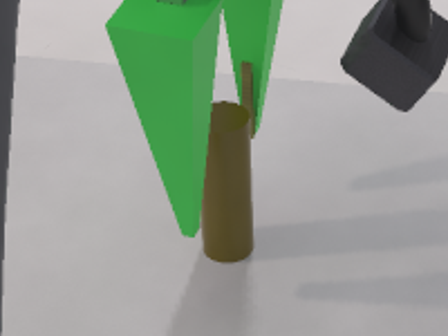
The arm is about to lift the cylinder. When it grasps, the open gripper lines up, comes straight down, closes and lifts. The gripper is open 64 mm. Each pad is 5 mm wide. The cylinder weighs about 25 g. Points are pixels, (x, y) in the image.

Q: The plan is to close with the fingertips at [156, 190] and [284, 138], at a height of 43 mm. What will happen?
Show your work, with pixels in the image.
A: Way in: clear.
The fingers overlap it by 27 mm from their tips.
Width at the pads: 21 mm
Once gripped, the pads press on it about 5° from head-on.
Weight: about 25 g
Center of mass: [225, 183], 3 mm horizontally from the middle of where it's gripped
The pads can hold that.
Answer: It's held firmly, and lifts cleanly.
